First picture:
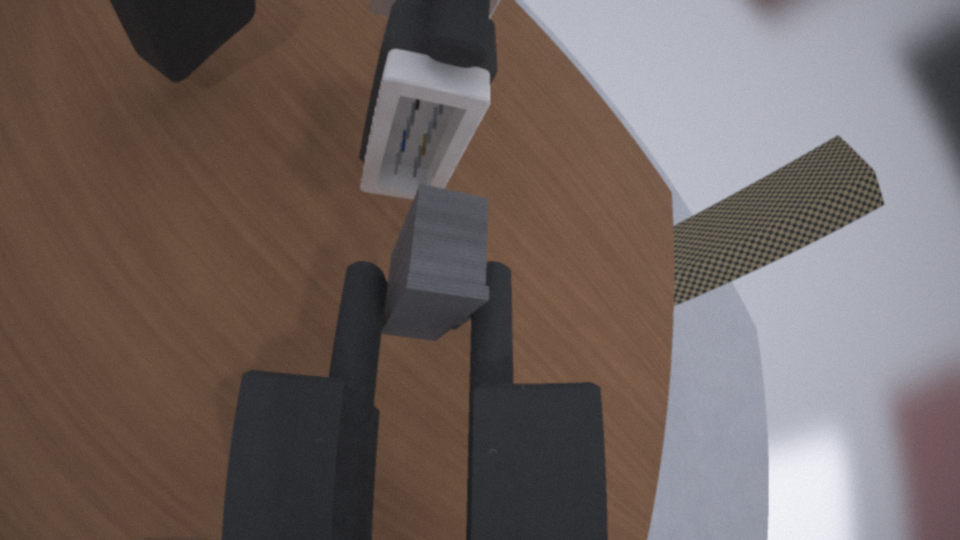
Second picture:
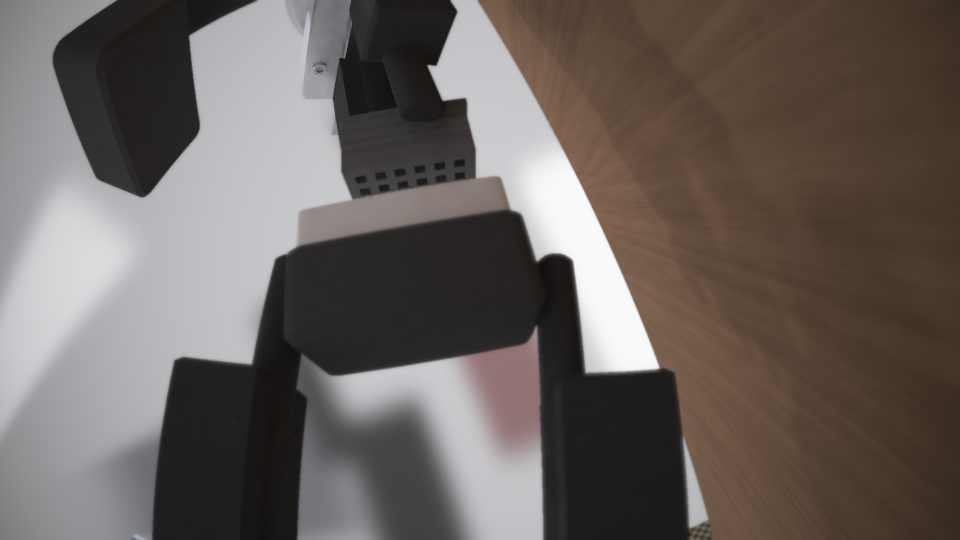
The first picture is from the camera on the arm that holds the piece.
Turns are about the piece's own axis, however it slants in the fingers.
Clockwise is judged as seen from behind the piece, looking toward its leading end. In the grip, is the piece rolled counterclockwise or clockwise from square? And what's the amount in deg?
clockwise, 21°
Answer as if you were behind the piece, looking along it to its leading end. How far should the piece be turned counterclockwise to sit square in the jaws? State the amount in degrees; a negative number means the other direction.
+21
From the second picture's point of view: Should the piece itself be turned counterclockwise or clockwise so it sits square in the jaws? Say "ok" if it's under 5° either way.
clockwise
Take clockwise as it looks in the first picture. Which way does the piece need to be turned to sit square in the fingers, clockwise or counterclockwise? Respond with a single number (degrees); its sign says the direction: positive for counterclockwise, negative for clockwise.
+21
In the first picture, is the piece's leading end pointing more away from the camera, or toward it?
away
